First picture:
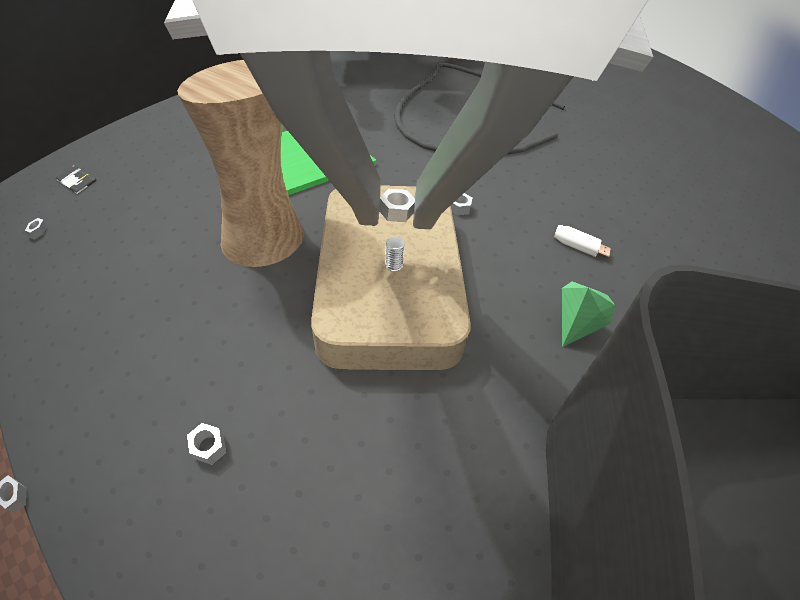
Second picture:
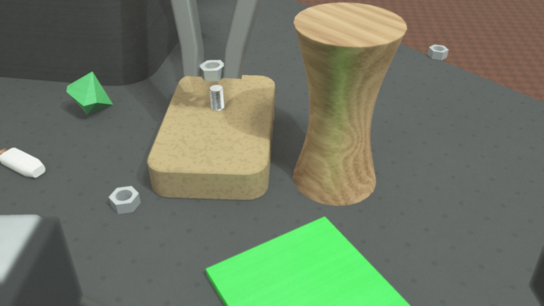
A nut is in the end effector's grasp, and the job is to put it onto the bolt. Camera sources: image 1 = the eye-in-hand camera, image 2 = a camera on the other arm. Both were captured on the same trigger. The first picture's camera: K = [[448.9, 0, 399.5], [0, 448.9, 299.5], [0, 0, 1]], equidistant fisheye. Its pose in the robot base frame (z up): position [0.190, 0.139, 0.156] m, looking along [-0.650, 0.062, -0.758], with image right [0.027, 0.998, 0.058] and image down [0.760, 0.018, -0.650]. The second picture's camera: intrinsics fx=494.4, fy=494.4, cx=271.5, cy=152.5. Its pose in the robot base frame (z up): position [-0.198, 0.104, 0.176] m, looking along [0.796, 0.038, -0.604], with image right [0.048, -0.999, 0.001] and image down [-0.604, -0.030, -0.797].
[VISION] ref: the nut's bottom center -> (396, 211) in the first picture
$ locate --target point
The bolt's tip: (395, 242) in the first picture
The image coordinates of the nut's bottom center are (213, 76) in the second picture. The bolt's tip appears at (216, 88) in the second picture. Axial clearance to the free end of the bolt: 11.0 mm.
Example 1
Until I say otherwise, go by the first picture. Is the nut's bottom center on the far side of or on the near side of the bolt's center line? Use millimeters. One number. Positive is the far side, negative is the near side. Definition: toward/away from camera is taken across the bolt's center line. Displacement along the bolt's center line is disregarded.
+6.3
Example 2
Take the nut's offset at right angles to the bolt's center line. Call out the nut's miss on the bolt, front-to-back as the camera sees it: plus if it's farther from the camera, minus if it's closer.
+6.3 mm
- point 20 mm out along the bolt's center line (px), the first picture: (398, 203)
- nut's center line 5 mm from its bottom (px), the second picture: (212, 68)
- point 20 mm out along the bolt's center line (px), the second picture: (213, 56)
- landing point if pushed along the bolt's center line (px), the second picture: (214, 93)
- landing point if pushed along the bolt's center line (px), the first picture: (394, 232)
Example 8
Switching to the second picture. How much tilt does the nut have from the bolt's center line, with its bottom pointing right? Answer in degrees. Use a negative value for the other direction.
+3
